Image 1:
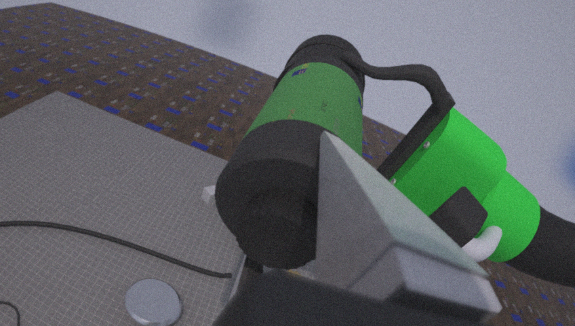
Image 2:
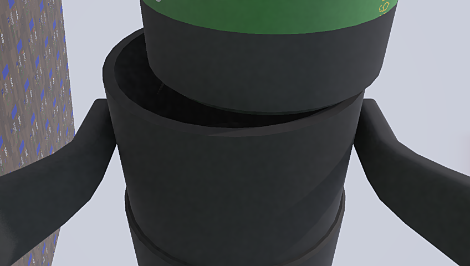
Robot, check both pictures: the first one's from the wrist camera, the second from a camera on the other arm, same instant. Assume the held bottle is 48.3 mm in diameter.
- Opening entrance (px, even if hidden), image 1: (316, 102)
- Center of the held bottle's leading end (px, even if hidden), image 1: (321, 94)
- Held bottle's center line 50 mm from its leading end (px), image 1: (308, 135)
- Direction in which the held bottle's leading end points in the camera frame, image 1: [0.20, -0.55, 0.81]
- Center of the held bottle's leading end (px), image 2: (263, 55)
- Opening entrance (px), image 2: (234, 57)
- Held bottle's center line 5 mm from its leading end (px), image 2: (264, 33)
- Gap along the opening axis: 0.2 mm
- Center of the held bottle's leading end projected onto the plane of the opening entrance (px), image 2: (263, 56)
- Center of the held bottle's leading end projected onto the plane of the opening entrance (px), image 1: (321, 94)
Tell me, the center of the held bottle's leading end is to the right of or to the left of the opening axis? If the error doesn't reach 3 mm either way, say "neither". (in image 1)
neither
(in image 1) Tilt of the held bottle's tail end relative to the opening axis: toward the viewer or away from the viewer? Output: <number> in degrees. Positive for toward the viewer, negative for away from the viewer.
0
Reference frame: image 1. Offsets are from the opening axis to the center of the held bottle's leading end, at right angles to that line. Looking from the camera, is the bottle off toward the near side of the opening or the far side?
Near side
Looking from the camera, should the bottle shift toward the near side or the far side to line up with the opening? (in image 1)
Far side
